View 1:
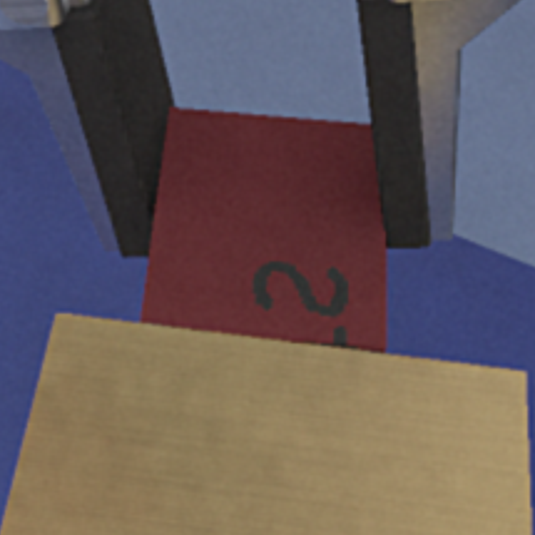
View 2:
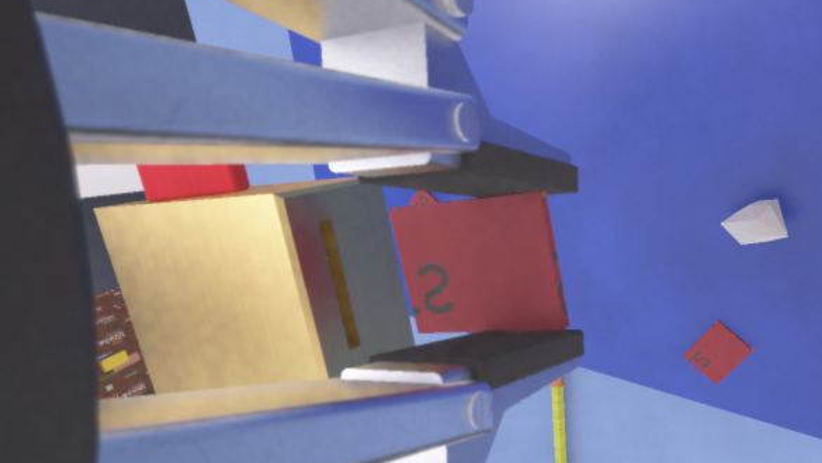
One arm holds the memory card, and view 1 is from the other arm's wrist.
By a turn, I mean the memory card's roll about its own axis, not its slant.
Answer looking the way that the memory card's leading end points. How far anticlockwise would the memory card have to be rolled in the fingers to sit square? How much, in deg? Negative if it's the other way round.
-13
